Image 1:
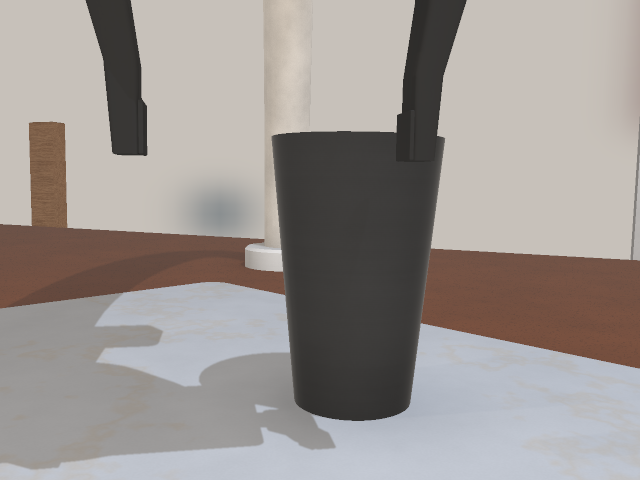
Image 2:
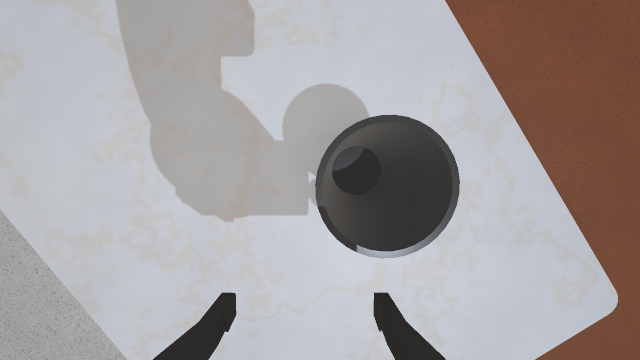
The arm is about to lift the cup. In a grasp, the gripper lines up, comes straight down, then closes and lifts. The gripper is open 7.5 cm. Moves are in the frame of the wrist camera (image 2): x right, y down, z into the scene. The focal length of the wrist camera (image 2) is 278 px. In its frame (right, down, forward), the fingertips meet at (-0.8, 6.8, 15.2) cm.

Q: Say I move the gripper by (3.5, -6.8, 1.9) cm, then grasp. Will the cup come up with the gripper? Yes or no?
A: No

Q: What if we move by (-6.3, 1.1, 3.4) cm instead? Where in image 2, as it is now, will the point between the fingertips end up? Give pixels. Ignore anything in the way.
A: (213, 296)

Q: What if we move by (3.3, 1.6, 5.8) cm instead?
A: (352, 290)

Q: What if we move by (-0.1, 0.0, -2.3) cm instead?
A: (301, 325)

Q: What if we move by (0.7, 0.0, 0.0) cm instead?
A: (318, 303)

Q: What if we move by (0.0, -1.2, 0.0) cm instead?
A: (305, 281)

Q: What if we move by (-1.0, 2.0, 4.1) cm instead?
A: (293, 305)
